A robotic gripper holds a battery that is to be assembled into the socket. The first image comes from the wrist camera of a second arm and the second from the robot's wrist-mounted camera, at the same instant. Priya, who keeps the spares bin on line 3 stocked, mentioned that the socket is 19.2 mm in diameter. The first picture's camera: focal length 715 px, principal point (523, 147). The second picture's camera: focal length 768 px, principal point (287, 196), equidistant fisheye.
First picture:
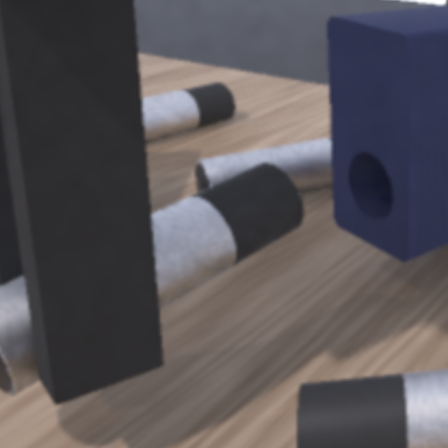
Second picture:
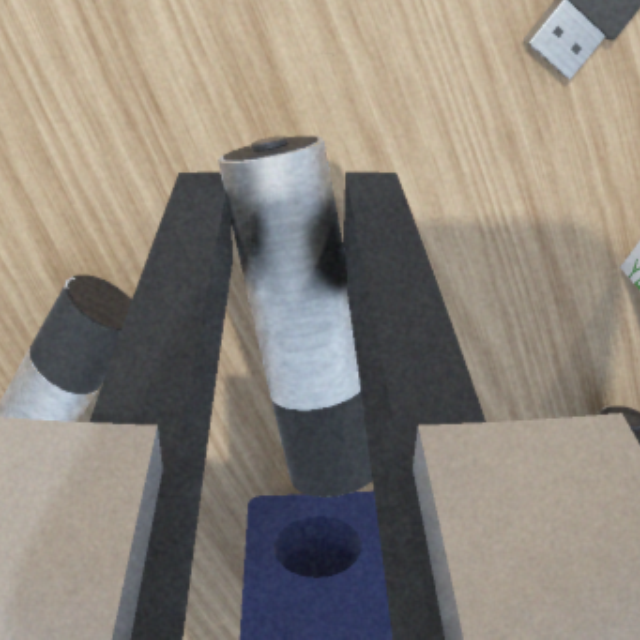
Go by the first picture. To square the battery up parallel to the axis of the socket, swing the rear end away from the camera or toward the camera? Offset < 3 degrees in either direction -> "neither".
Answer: away
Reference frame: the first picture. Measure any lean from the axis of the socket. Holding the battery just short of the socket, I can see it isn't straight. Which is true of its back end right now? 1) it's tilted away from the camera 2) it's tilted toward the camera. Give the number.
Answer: 2
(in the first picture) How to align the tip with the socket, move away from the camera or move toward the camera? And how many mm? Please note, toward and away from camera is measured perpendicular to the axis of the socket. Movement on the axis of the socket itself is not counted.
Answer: toward, 2.3 mm
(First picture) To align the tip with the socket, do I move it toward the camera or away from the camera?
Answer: toward
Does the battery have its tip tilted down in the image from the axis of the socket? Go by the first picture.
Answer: no
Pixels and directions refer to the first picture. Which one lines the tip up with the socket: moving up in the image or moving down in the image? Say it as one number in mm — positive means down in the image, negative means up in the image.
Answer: 4.5
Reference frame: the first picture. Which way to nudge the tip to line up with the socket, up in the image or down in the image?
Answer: down
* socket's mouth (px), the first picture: (370, 186)
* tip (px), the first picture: (278, 196)
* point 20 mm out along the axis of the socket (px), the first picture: (304, 207)
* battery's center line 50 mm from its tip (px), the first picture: (70, 306)
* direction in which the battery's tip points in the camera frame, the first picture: [0.54, -0.37, 0.76]
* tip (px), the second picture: (336, 471)
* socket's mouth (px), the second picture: (317, 545)
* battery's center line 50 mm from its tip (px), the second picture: (287, 231)
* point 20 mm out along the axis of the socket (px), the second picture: (315, 478)
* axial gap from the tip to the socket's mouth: 24.4 mm
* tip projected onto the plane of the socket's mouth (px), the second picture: (337, 554)
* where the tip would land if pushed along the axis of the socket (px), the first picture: (360, 172)
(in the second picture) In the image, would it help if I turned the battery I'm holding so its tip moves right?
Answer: No
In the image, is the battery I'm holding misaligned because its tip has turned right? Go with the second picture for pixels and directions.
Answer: Yes
